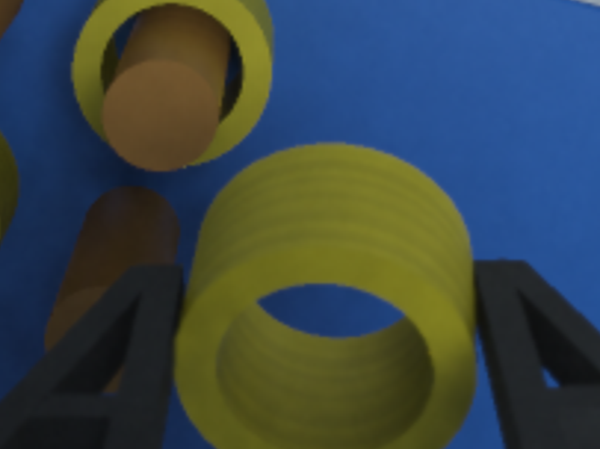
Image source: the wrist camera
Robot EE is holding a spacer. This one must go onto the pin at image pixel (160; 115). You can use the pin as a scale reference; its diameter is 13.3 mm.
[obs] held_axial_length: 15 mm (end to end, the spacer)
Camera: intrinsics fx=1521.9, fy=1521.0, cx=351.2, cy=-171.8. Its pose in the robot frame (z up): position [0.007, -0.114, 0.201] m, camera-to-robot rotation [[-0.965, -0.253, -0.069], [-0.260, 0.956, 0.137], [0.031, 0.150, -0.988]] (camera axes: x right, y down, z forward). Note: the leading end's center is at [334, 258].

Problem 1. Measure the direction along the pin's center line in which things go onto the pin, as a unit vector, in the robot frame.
[0.00, 0.00, -1.00]

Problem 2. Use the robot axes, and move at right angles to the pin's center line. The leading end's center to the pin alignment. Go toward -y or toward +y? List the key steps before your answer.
Move to the right ≈ -19.1 mm, along [-0.99, -0.14, 0.00]
Move away from the viewer ≈ 1.9 mm, along [-0.14, 0.99, 0.00]
y: -19.1 × -0.14 + 1.9 × 0.99 = 4.6 mm
Answer: +y

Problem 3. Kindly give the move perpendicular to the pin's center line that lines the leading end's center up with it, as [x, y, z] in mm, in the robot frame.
[18.6, 4.6, 0.0]

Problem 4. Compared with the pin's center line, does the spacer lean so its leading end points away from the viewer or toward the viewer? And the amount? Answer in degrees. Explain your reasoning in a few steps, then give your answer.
If it were straight, the spacer would be seen about 24° from end-on
It's seen about 37° from end-on
Its back end leans 37 - 24 = 13° away from the viewer, so its leading end points toward the viewer
Answer: 13 degrees toward

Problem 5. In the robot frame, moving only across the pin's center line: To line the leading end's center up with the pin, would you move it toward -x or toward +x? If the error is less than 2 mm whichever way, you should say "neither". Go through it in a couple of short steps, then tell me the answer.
Move to the right ≈ -19.1 mm, along [-0.99, -0.14, 0.00]
Move away from the viewer ≈ 1.9 mm, along [-0.14, 0.99, 0.00]
x: -19.1 × -0.99 + 1.9 × -0.14 = 18.6 mm
Answer: +x

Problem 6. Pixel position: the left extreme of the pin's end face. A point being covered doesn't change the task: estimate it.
[102, 109]

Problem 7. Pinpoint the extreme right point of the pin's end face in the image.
[218, 121]

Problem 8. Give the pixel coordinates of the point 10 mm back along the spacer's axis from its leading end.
[328, 333]

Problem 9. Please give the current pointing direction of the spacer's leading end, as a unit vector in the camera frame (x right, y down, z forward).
[0.04, -0.37, 0.93]

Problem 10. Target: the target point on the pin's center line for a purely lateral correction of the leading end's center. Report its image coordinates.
[121, 256]

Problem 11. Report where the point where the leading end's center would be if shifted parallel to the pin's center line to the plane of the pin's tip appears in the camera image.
[328, 117]

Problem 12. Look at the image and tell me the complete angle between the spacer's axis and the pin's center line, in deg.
14

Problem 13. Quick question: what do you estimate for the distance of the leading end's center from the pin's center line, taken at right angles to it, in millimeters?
19.2
